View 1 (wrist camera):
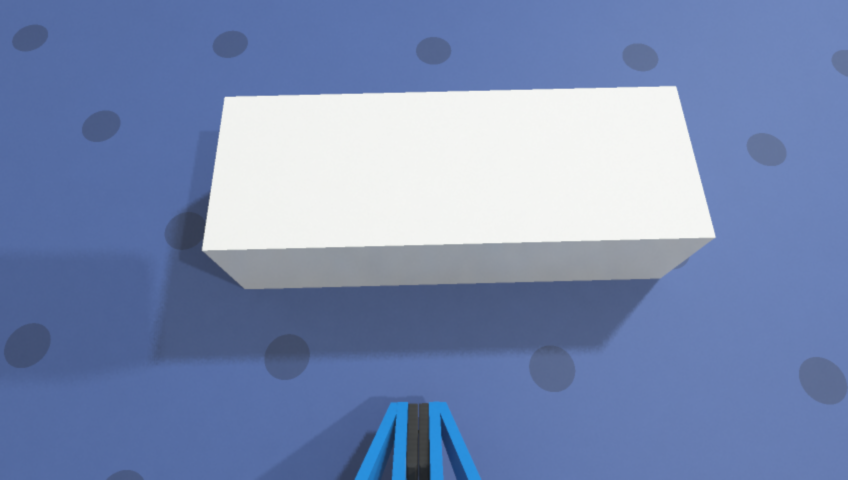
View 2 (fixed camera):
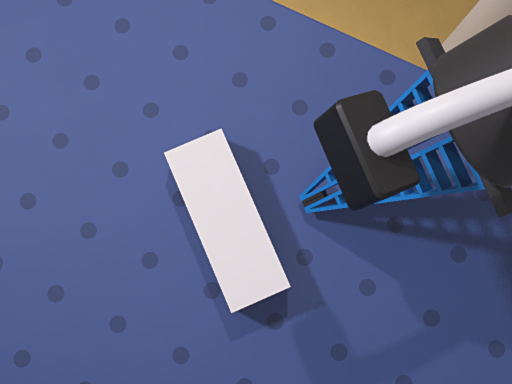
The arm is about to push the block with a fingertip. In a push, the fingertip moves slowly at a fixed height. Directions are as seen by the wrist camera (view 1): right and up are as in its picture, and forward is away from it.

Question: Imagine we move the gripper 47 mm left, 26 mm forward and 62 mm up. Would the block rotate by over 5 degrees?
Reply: Yes

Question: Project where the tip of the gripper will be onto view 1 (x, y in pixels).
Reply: (248, 155)

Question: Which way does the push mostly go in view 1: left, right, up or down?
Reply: up

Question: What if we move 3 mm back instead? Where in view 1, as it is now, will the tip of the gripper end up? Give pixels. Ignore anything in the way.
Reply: (418, 416)

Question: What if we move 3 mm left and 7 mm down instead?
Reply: (403, 444)

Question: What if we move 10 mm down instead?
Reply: (418, 457)
